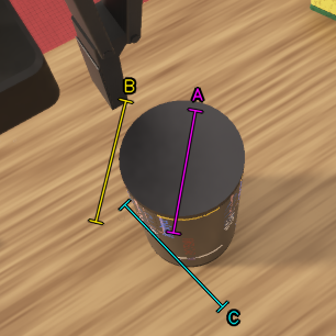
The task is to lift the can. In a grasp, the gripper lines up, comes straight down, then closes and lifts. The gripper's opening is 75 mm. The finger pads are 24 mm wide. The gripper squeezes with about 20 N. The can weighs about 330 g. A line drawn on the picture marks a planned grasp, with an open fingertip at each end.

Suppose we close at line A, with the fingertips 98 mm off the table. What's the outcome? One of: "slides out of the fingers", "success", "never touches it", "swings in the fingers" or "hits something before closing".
success
